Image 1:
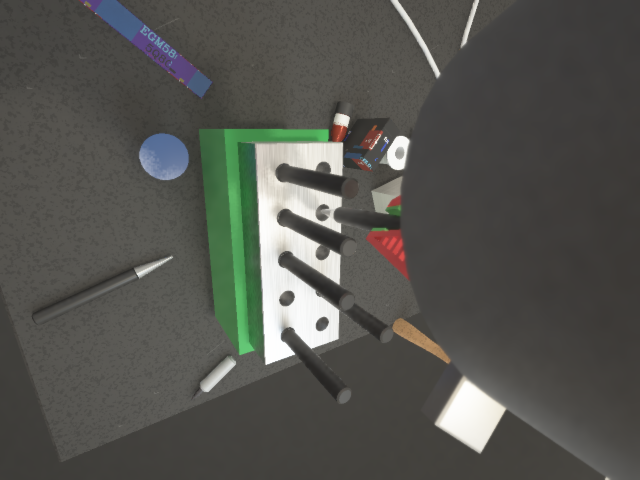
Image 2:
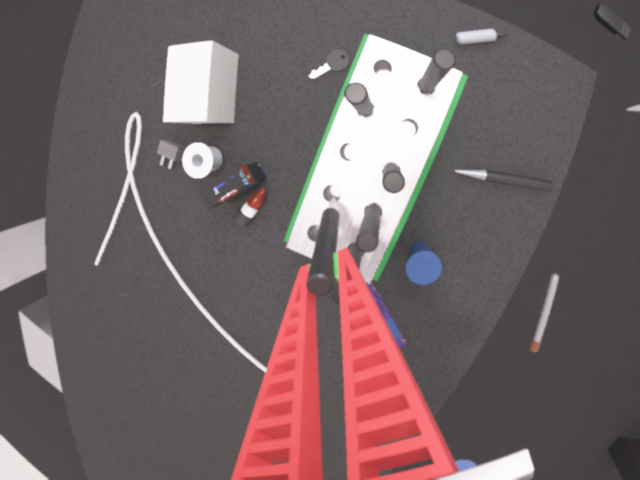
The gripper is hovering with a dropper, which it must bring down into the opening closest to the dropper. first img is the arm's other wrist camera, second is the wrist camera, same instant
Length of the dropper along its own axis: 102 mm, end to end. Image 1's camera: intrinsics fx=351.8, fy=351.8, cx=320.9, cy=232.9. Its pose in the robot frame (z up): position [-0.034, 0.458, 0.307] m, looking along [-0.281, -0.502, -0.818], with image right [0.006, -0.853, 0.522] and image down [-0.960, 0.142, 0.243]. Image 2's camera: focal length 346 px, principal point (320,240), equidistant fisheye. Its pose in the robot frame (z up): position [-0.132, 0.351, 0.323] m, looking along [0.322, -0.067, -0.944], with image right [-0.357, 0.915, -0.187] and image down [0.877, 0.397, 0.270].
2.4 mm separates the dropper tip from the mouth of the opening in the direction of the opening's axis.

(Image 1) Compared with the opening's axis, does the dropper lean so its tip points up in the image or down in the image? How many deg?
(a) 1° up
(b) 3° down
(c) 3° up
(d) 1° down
b

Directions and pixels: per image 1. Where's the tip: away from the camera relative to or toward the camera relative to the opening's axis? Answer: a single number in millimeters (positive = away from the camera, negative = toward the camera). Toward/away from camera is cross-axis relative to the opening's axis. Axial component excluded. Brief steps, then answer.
Image 1: tip at (321,211), opening at (323,212)
Image 2: tip at (333,198), opening at (331,193)
Let g be the gap along the axis, d the offset away from image 1's camera, and s the offset downward in image 1
s ≈ -0.8 mm
In image 1 it looks -1.2 mm out along the axis: 0.56 g + 0.83 d = -1.2
In image 2 it looks 3.1 mm across the axis (down is positive): -1.0 d - 0.03 s = 3.1
Solving: g = 2.4 mm, d = -3.1 mm
Answer: -3.1

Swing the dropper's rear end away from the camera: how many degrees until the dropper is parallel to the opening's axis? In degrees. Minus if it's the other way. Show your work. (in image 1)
Tip at (321,211)
50 mm back along its center line: (356,218)
If it were straight, that would be at (367,227)
The difference has a component of 12.8 px toward the camera
At about 1.35 px/mm, that's 12.8 / 1.35 = 9.5 mm
Its rear end leans asin(9.5 / 50) = 11° that way, so its tip points away from the camera
Answer: 11

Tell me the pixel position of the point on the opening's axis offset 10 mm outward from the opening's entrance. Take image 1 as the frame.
(330,215)

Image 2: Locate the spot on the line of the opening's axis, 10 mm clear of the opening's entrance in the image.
(329,195)

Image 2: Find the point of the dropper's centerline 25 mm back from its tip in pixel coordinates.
(331,212)

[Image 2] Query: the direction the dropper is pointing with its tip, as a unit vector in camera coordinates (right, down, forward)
[0.09, -0.44, 0.89]

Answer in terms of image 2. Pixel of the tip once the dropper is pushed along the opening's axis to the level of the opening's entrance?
(334,197)

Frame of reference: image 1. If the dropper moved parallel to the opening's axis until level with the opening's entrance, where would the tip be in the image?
(319,210)

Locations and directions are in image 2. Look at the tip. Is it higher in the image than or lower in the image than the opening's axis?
Lower
